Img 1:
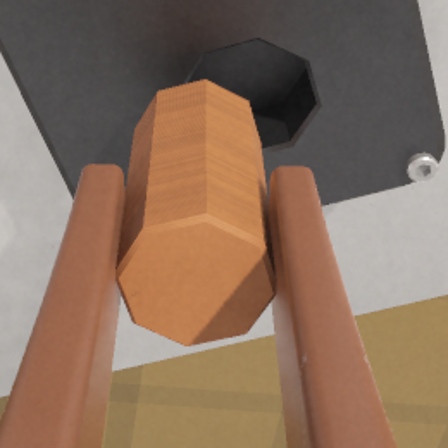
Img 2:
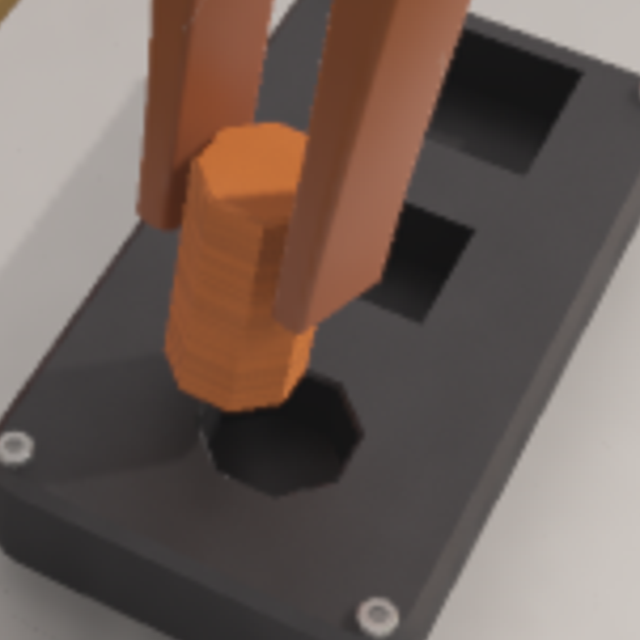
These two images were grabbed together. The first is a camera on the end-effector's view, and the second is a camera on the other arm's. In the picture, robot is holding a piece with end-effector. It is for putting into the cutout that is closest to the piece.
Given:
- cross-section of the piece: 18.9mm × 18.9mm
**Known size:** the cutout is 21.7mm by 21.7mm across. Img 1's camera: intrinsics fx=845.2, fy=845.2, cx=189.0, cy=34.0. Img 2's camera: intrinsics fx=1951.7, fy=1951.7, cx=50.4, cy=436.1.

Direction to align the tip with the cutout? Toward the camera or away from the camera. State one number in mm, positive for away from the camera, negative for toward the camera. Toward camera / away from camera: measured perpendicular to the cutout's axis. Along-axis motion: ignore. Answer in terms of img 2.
-4.6

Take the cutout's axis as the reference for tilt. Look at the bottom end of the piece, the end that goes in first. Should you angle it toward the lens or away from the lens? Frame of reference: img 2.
away

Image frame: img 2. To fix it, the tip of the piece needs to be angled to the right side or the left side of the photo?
It needs to be angled to the right side.

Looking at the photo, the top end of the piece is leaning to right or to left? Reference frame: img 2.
right
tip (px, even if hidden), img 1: [197, 133]
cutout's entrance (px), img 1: [249, 101]
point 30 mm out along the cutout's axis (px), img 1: [265, 222]
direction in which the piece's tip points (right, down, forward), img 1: [0.01, -0.39, 0.92]
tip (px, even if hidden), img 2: [234, 362]
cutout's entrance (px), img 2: [278, 426]
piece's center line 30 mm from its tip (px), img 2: [262, 210]
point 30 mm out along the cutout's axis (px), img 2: [299, 297]
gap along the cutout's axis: 7.8 mm
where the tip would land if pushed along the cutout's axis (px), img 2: [230, 393]
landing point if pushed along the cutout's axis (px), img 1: [196, 106]
